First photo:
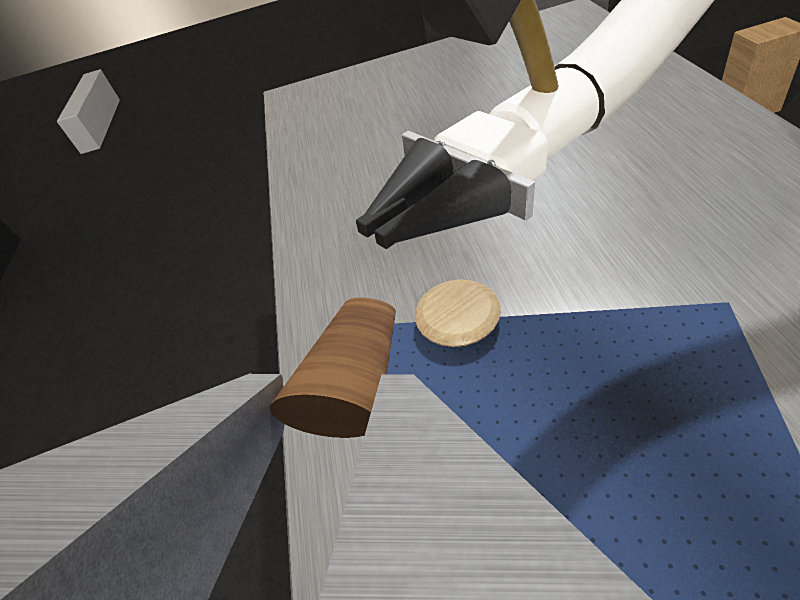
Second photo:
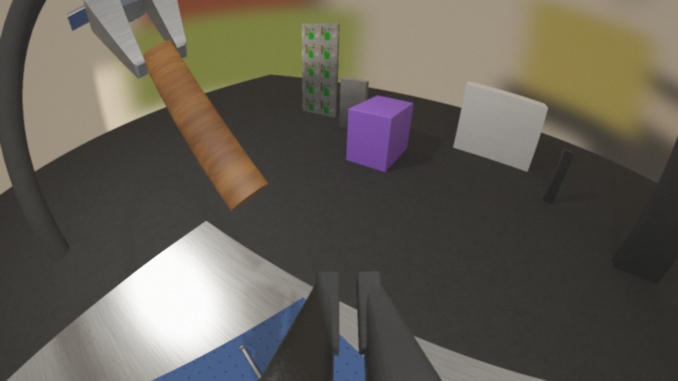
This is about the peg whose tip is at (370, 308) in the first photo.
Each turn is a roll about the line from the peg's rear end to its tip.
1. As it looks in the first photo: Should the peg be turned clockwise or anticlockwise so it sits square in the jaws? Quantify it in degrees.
Anticlockwise, 9°

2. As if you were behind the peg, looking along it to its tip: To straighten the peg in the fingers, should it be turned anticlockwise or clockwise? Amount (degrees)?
Anticlockwise, 9°

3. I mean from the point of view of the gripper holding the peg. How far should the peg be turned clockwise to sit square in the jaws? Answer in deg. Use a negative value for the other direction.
-9
